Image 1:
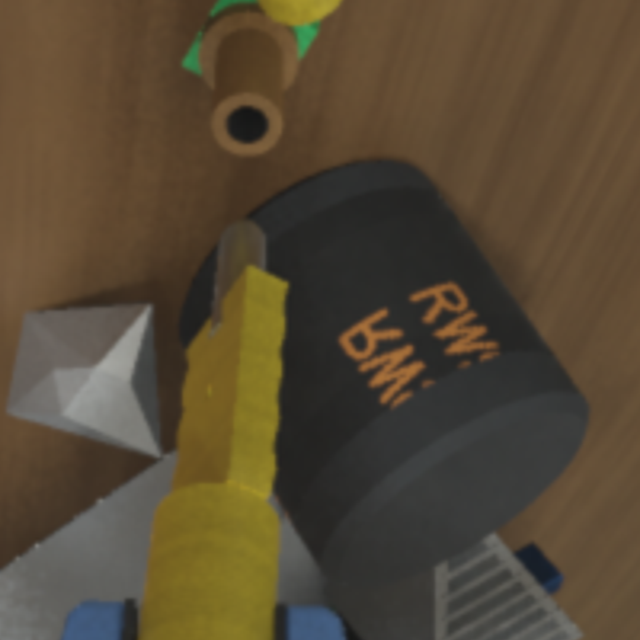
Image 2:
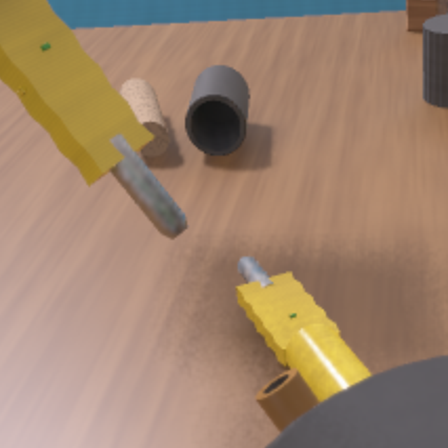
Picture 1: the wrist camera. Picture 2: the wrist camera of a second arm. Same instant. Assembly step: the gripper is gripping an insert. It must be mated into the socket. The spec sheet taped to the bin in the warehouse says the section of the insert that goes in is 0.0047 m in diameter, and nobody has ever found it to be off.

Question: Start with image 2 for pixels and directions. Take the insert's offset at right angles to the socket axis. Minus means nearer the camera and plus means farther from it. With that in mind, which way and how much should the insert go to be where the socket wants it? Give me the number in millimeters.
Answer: -4.6 mm
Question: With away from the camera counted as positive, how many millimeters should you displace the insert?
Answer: -4.6 mm
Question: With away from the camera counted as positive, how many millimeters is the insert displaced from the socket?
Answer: 4.6 mm
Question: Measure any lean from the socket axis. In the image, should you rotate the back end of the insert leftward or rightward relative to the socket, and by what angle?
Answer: Rightward, 3°
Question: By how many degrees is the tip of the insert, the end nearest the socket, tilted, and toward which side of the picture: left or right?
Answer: 3° to the right
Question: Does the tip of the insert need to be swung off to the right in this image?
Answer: No.
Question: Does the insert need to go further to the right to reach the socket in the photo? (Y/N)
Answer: N
